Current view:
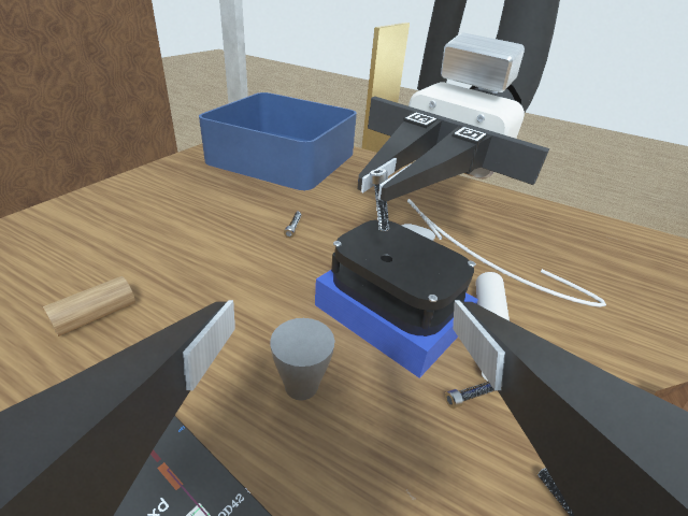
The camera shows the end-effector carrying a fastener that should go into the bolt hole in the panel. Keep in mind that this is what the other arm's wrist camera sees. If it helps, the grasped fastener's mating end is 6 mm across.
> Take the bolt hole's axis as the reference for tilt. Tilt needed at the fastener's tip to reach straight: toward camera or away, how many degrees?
Away, 4°

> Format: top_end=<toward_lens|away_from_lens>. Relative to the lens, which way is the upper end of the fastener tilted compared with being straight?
top_end=away_from_lens

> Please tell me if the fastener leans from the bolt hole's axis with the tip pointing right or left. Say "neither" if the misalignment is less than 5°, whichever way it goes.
right

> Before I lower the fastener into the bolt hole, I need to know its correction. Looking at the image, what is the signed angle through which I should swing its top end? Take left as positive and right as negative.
-14°

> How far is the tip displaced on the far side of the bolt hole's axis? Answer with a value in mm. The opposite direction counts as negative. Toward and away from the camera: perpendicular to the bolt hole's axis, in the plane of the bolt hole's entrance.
-1

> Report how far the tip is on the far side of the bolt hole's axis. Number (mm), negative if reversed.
-1

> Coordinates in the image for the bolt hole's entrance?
(386, 258)

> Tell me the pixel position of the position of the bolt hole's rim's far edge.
(387, 254)

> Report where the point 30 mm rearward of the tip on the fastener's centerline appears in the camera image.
(378, 178)

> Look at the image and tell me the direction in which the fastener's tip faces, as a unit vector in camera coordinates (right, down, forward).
[0.14, 0.86, 0.50]

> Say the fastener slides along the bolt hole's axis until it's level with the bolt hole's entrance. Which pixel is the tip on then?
(379, 258)
